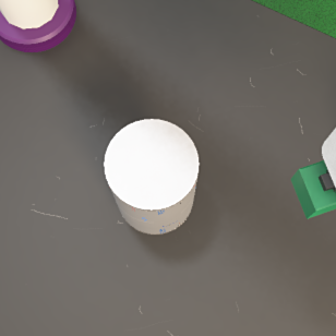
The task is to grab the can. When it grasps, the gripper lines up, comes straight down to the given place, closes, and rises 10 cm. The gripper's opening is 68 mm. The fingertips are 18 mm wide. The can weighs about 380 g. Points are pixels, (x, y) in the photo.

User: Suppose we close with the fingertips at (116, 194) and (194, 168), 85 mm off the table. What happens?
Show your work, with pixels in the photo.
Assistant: Way in: a finger hits the can at (196, 150).
Answer: A finger hits the can on the way in.
